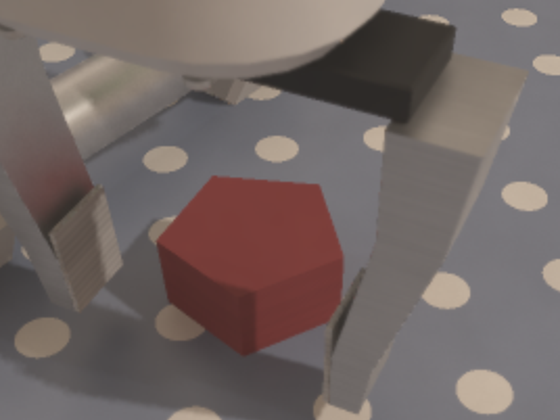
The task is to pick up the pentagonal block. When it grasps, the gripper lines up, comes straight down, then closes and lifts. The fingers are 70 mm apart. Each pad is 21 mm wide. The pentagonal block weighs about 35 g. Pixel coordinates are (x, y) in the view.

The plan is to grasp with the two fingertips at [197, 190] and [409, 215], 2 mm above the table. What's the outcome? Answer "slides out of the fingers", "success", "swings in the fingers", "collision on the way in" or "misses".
misses
